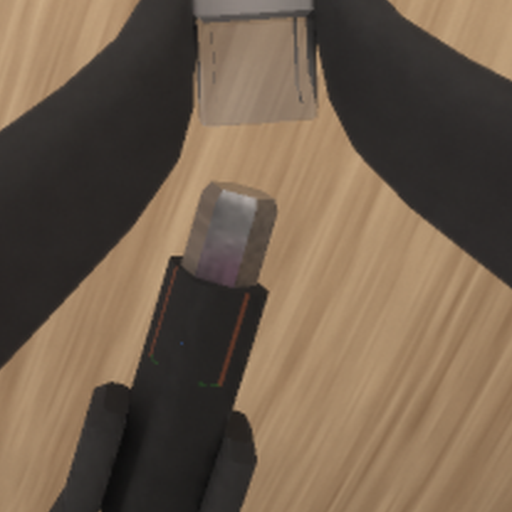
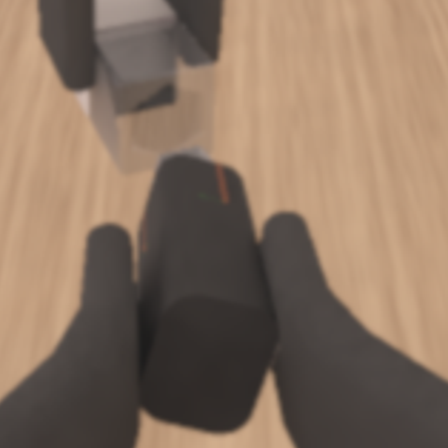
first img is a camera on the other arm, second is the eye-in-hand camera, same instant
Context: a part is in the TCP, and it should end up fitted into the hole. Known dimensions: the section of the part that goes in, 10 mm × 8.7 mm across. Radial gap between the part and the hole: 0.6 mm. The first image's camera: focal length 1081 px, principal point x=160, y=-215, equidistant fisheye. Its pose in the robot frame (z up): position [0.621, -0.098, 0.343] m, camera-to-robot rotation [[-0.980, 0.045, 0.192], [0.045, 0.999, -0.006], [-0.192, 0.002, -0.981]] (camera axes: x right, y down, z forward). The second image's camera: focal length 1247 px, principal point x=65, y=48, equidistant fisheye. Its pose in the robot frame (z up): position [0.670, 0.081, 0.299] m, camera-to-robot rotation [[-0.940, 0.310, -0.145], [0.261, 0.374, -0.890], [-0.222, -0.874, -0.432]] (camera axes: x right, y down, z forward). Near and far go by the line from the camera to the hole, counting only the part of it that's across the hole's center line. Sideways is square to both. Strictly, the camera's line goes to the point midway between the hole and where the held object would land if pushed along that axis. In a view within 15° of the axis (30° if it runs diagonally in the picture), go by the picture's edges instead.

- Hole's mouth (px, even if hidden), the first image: x=256, y=98
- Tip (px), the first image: x=243, y=190
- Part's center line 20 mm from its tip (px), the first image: x=201, y=332
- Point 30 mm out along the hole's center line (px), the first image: x=265, y=297
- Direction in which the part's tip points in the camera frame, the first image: [0.26, -0.95, 0.17]
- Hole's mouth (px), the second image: x=168, y=121
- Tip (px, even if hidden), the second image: x=186, y=177
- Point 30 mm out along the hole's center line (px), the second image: x=258, y=260
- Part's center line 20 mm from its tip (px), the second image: x=194, y=238
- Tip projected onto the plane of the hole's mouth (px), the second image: x=152, y=123
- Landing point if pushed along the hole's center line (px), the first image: x=238, y=100

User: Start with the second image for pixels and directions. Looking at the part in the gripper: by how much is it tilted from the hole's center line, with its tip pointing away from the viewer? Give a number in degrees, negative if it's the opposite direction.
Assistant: 24.5

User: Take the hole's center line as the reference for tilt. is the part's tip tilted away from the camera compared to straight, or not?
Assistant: yes

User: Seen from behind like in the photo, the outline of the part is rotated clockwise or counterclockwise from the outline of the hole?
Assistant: clockwise

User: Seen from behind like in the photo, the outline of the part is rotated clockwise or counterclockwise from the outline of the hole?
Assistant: clockwise

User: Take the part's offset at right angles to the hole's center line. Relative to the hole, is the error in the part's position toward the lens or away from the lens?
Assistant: Toward the lens

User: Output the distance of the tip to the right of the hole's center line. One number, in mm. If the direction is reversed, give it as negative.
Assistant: -2

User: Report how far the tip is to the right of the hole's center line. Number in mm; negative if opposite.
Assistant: -2
